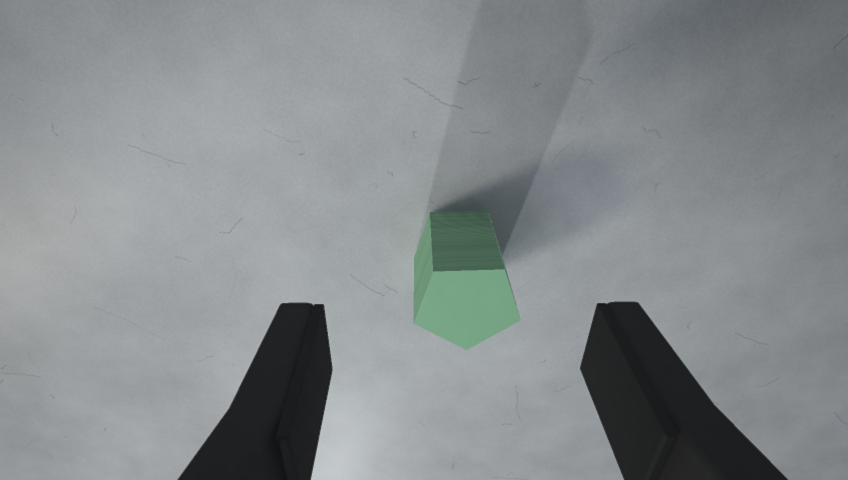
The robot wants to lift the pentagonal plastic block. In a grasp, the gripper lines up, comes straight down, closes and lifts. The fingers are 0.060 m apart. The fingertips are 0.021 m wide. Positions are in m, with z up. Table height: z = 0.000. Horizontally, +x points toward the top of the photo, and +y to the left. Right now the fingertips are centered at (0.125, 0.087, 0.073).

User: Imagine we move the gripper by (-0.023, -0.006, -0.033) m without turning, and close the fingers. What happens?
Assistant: The fingers miss it, and close on air.

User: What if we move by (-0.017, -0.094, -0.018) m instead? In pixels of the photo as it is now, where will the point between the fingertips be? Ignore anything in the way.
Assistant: (778, 332)

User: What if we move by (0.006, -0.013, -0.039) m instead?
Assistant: (491, 228)
